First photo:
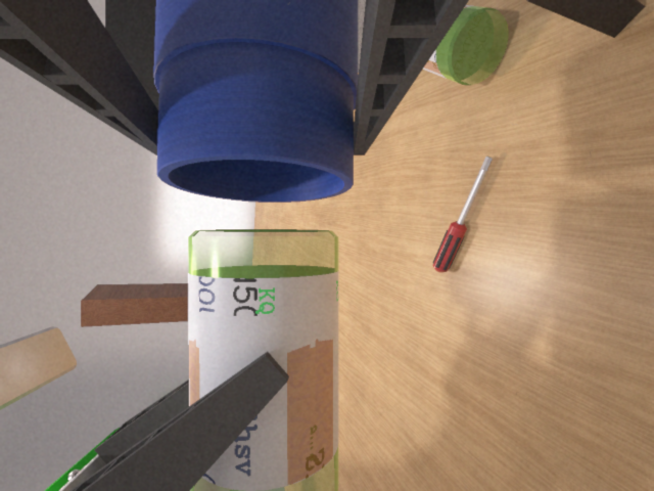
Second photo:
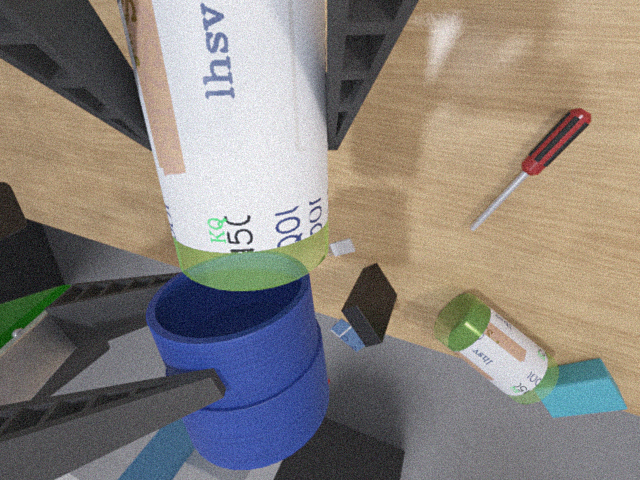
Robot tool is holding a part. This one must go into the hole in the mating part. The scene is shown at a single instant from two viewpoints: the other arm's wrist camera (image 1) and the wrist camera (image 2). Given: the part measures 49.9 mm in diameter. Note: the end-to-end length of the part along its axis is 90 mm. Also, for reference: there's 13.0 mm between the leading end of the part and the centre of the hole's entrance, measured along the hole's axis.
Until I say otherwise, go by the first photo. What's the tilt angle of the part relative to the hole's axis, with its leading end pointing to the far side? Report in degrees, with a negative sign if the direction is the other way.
-4

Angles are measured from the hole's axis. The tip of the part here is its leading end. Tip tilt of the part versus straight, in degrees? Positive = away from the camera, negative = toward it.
-4°

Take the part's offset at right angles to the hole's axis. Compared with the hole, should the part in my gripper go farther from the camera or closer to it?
It should go closer to the camera.

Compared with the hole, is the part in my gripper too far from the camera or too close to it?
It's too far from the camera.

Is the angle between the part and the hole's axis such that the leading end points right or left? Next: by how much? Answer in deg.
1° left

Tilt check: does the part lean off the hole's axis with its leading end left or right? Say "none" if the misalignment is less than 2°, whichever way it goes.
none
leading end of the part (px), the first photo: (266, 231)
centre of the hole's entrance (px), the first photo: (260, 185)
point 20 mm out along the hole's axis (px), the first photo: (259, 249)
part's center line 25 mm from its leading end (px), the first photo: (266, 303)
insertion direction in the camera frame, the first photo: [0.00, -1.00, 0.06]
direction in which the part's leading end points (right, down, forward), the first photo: [0.00, -1.00, -0.02]
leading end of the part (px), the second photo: (256, 253)
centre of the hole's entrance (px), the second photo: (231, 287)
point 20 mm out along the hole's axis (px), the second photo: (218, 238)
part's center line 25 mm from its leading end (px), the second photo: (248, 183)
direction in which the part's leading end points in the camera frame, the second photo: [0.03, 0.90, 0.43]
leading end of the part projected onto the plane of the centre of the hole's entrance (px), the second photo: (263, 284)
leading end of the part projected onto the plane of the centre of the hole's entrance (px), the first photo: (266, 193)
